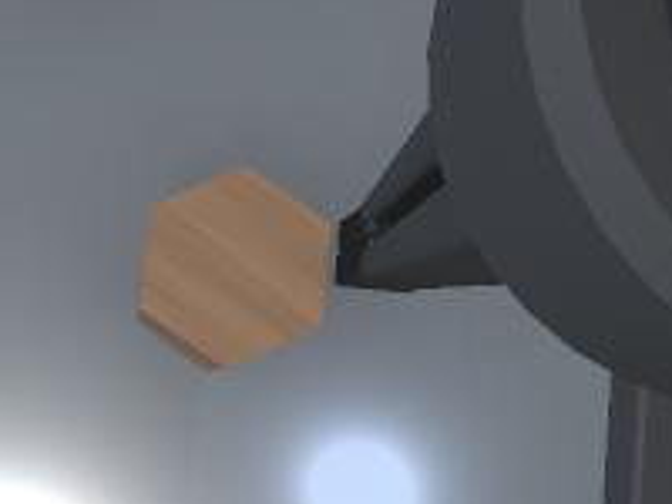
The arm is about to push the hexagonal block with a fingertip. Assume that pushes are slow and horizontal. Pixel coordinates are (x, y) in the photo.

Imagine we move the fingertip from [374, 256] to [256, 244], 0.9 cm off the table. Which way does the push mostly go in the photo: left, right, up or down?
left

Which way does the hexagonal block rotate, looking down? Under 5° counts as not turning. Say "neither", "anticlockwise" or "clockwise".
anticlockwise
